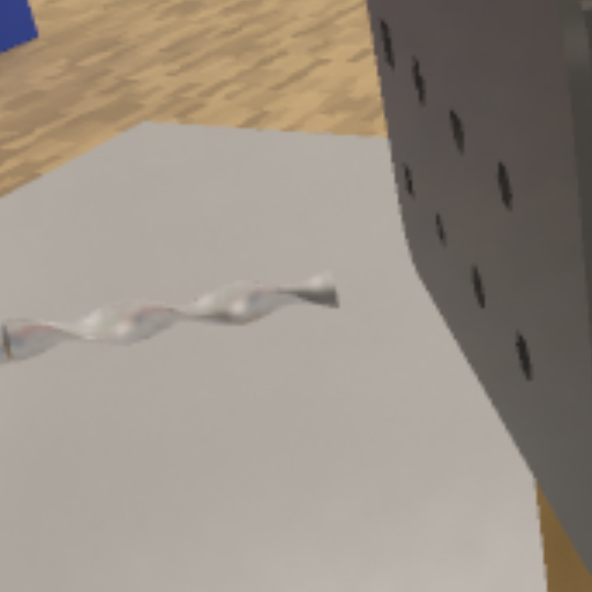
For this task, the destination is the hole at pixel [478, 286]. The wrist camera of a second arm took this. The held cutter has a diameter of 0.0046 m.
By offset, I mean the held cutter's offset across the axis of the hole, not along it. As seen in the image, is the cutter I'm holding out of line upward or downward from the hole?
upward
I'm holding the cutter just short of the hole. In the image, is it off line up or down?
up
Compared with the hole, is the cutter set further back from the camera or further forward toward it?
Further back
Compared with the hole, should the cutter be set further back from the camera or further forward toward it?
Further forward
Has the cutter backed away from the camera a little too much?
Yes
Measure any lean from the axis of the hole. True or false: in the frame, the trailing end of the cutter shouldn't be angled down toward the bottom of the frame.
False
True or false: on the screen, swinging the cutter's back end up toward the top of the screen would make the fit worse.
True
